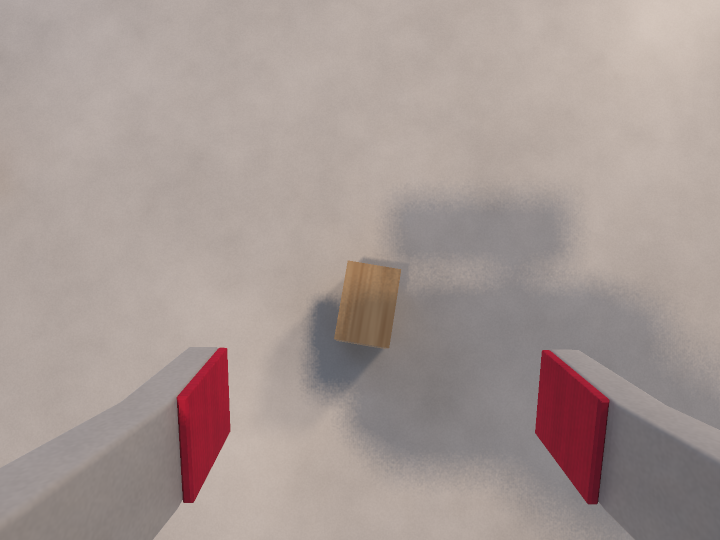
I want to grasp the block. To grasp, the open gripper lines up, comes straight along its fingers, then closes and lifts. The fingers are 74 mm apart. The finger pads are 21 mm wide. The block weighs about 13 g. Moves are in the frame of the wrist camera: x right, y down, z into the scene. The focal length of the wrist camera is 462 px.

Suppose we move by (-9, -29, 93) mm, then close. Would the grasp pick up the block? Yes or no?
Yes
